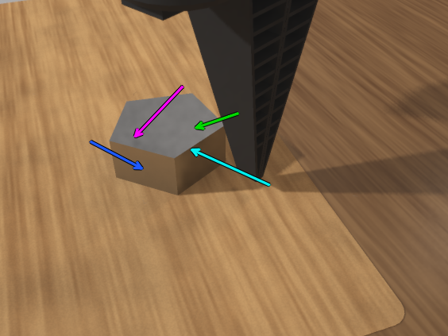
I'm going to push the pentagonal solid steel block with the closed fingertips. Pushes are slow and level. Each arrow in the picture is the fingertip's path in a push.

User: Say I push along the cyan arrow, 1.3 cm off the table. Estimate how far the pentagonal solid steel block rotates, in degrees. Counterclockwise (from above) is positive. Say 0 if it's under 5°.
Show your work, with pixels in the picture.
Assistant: The push goes from [269, 184] to [192, 149].
In the picture, it goes mostly left.
The center of mass is at [167, 140].
The push's line passes through the center of mass.
Pushing left, through the center of mass, slides it with almost no turn.
Answer: 0
